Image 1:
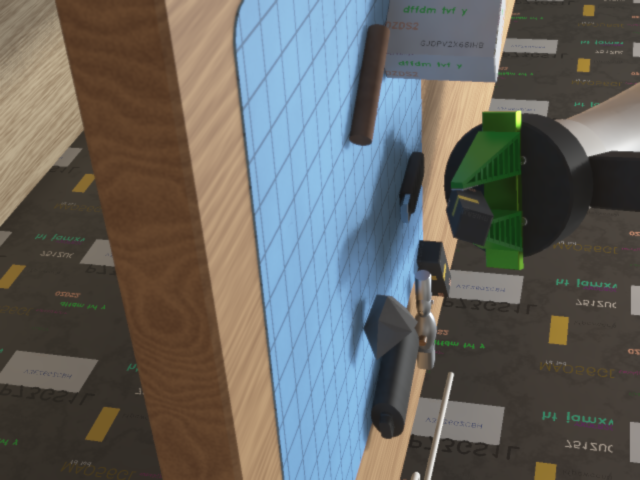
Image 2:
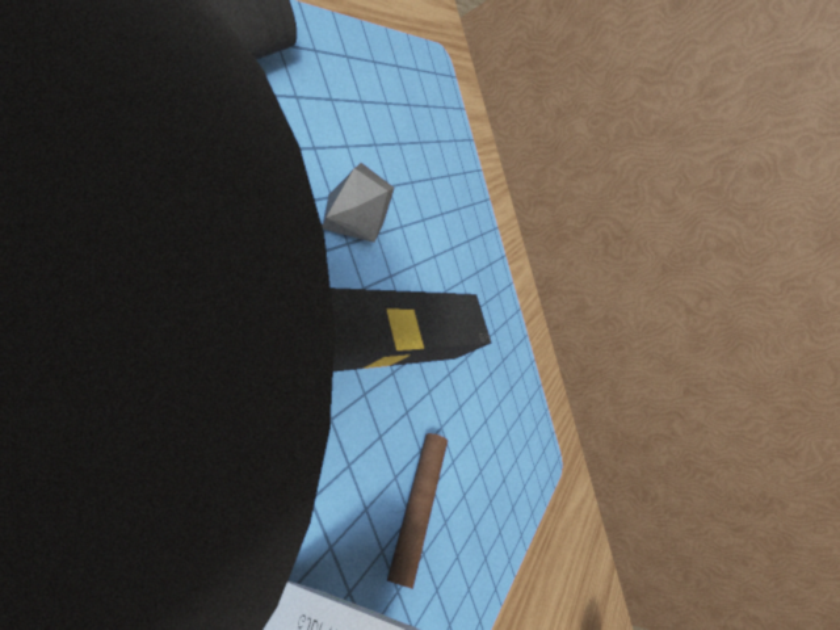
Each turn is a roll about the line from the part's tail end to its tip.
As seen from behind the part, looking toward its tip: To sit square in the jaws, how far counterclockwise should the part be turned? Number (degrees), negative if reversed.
-19
